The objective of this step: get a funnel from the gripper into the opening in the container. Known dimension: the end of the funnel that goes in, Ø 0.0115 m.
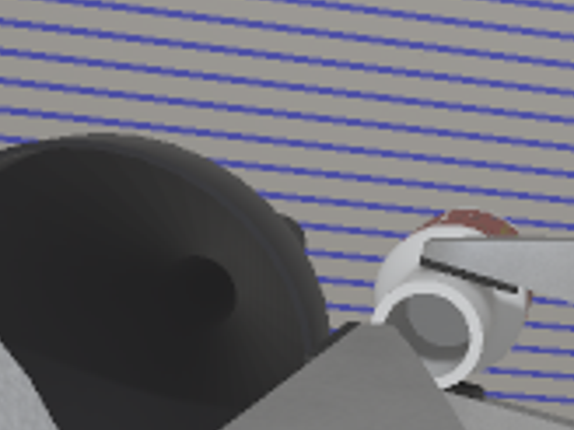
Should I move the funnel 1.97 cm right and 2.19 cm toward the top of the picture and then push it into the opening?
No. That move goes the wrong way. Shift the funnel 1.97 cm right and 2.19 cm toward the bottom of the picture. Then slide it straight in.
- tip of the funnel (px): x=278, y=241
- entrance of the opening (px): x=426, y=336
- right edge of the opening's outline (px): x=470, y=336
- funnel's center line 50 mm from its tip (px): x=190, y=298
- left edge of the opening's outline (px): x=382, y=336
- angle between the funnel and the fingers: 3 degrees
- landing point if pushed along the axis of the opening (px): x=316, y=223
